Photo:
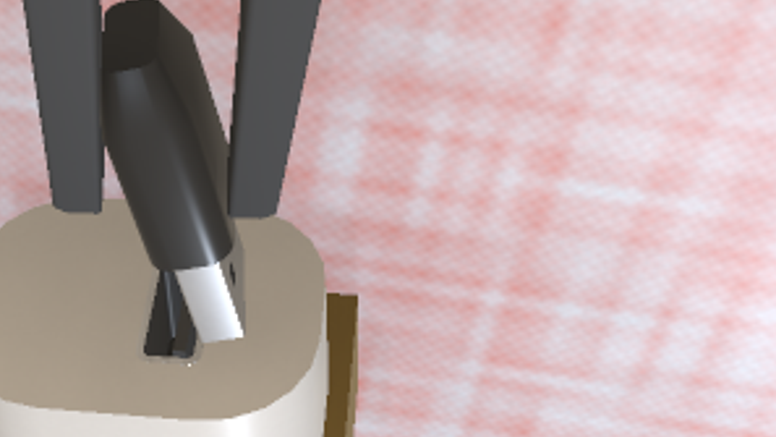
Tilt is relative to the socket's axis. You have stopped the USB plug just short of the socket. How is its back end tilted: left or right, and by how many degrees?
Left, 10°

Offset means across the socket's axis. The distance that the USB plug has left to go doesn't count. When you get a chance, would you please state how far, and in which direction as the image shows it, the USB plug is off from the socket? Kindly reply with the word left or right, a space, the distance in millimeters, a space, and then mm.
right 4.9 mm

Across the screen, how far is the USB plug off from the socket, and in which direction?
4.9 mm to the right

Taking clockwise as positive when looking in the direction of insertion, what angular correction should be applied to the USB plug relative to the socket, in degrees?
8°

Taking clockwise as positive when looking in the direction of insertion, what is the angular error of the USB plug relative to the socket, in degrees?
-8°

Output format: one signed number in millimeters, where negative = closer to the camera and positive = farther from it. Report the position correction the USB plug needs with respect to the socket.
3.0

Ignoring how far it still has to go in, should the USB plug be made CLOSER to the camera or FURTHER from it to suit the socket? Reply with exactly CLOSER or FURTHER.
FURTHER

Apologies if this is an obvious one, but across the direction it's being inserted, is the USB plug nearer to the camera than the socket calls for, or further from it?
nearer

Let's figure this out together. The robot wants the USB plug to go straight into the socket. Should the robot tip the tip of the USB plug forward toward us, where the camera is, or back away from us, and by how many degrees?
Back away from us, 2 degrees.

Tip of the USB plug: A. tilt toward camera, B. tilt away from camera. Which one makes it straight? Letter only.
B
